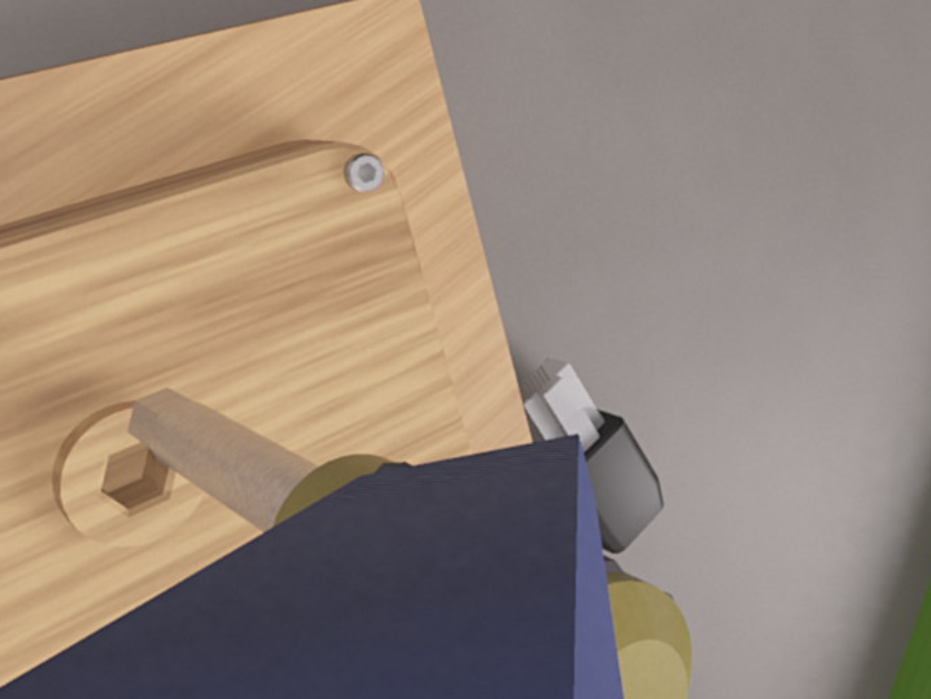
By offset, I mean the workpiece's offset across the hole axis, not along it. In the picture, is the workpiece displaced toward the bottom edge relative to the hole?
No

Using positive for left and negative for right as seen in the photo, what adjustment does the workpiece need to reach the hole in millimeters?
+2 mm
